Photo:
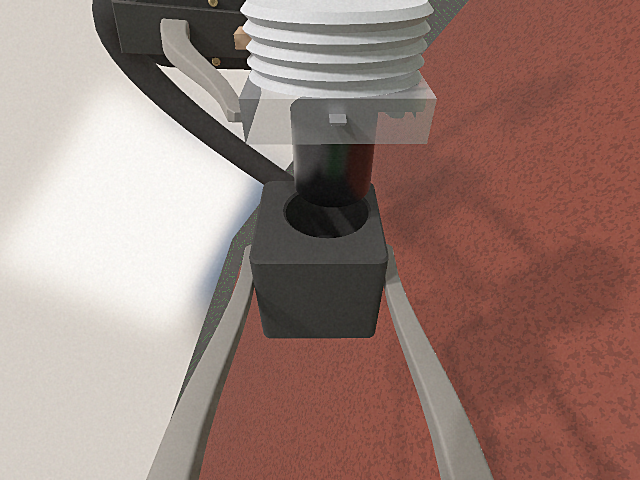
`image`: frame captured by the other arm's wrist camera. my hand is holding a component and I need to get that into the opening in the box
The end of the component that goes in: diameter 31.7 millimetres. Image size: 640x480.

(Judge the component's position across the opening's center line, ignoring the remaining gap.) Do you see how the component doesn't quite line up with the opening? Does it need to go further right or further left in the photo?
It needs to go further left.
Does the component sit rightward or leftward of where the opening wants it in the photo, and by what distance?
Rightward, 2.0 mm
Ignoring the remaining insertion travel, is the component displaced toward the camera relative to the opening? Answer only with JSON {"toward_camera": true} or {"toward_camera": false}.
{"toward_camera": false}
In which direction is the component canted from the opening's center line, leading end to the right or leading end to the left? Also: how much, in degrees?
0°
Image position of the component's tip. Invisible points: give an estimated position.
(332, 185)
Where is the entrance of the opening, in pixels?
(327, 209)
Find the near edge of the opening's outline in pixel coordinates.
(326, 236)
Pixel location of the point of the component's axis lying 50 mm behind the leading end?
(335, 57)
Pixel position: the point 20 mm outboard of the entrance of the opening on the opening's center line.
(327, 167)
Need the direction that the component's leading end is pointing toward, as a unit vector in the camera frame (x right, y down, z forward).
[0.00, 0.74, 0.67]
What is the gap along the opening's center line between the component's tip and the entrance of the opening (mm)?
7.8 mm
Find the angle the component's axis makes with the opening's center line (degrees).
0°
